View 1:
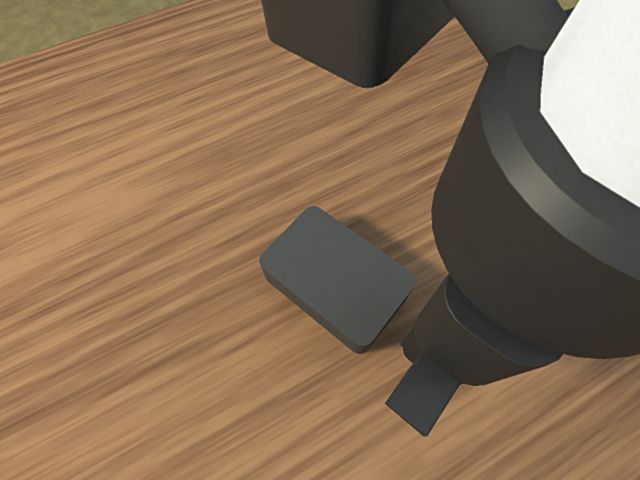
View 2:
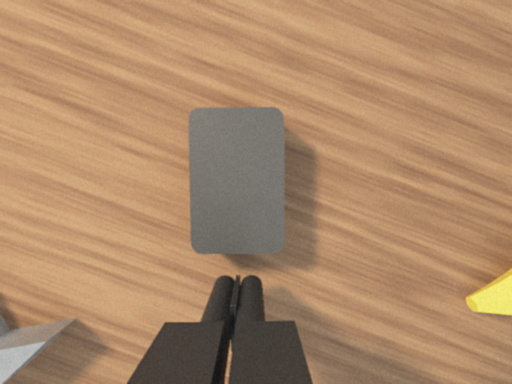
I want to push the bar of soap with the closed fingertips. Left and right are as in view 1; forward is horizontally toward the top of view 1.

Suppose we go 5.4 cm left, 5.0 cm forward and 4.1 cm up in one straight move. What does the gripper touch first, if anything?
Nothing
